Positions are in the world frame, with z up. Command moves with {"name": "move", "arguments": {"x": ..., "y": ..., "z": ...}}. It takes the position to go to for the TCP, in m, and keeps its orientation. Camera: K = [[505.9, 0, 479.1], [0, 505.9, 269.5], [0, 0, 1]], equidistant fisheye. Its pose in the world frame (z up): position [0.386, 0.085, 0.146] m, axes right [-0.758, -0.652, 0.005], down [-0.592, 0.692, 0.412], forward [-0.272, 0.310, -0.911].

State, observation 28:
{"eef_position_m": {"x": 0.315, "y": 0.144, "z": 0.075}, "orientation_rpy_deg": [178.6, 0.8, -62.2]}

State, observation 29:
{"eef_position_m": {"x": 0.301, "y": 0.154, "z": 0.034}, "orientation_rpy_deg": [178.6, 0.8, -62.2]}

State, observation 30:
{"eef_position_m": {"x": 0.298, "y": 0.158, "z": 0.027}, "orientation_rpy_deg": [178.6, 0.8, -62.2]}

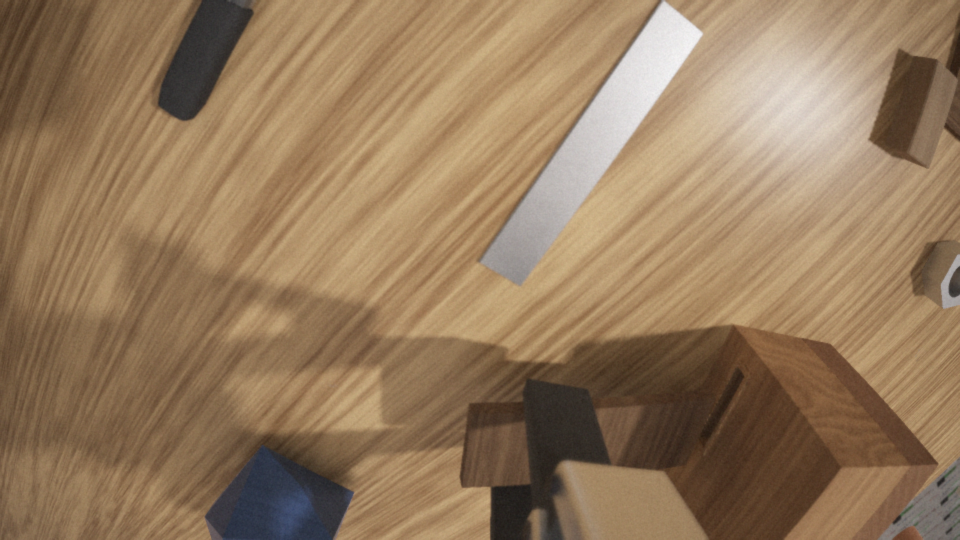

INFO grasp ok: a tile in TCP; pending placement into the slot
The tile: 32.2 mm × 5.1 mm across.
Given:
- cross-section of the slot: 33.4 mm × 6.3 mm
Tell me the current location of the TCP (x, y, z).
{"x": 0.298, "y": 0.158, "z": 0.027}
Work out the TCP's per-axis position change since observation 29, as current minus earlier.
{"x": -0.003, "y": 0.004, "z": -0.007}
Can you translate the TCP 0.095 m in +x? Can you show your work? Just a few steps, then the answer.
Now at {"x": 0.298, "y": 0.158, "z": 0.027}
Move by {"x": 0.095, "y": 0.000, "z": 0.000}
x: 0.298 + 0.095 = 0.393
y: 0.158 + 0.000 = 0.158
z: 0.027 + 0.000 = 0.027
So: {"name": "move", "arguments": {"x": 0.393, "y": 0.158, "z": 0.027}}
